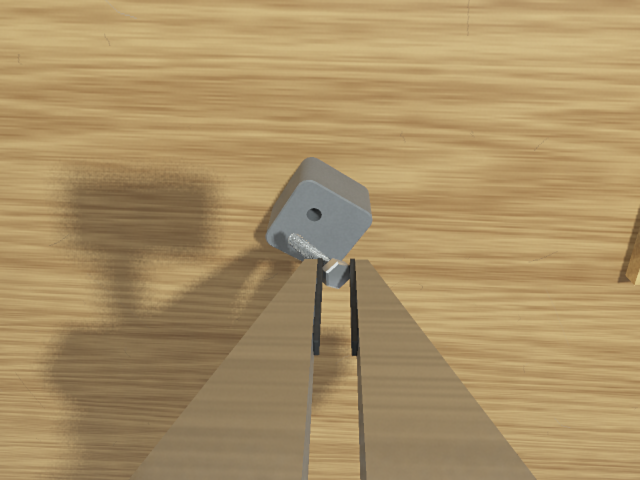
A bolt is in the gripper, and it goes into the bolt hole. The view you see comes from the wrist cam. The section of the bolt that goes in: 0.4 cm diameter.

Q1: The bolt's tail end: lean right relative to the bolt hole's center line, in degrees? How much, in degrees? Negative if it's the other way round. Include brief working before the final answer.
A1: Tip at [294, 239]
20 mm back along its center line: [326, 266]
If it were straight, that would be at [287, 285]
The difference has a component of 36.8 px right
At about 4.12 px/mm, that's 36.8 / 4.12 = 8.9 mm
Its tail end leans asin(8.9 / 20) = 26° that way, so its tip points left
Answer: 26
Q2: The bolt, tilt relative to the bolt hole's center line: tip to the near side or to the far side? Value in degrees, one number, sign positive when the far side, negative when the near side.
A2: 16
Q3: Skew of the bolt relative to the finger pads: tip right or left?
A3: Left
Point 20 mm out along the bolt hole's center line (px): [310, 252]
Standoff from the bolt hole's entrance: 14.5 mm
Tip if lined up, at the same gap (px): [311, 240]
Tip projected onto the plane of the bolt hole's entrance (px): [298, 213]
